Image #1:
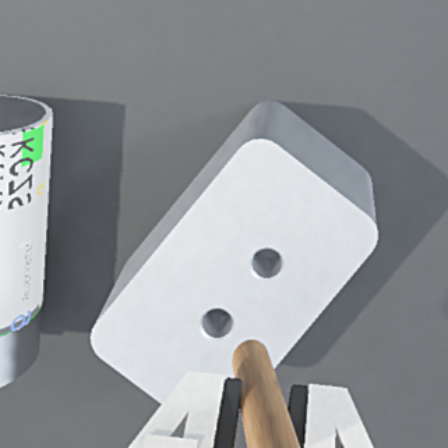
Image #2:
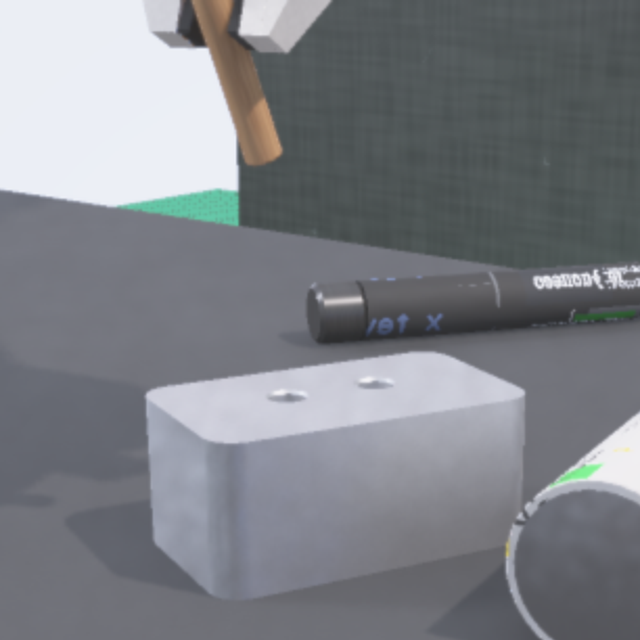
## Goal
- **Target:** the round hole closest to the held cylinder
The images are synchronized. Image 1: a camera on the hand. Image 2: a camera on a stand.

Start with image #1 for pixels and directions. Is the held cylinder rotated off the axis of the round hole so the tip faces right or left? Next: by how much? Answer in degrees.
8° left

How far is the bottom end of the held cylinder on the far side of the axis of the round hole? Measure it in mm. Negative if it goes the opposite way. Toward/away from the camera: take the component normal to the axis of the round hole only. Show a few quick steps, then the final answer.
Image #1: tip at (250, 358), round hole at (266, 264)
Image #2: tip at (264, 159), round hole at (287, 396)
Let g be the gap along the axis, d the offset away from image #1's camera, and s the offset to the right in image #1
s ≈ -0.2 mm
In image #1 it looks 12.6 mm out along the axis: 0.46 g + 0.89 d = 12.6
In image #2 it looks 33.5 mm out along the axis: 0.96 g + 0.23 d + 0.16 s = 33.5
Solving: g = 36.0 mm, d = -4.4 mm
Final answer: -4.4

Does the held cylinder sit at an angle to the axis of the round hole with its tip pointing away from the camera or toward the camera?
away
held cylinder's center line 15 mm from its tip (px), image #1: (260, 396)
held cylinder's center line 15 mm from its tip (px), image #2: (230, 56)
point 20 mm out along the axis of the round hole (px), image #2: (284, 265)
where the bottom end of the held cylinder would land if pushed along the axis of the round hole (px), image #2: (271, 403)
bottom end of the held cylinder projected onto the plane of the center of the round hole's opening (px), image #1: (269, 241)

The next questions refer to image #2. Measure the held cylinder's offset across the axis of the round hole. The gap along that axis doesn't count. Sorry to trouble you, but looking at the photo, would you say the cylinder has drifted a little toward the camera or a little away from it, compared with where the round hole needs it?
toward
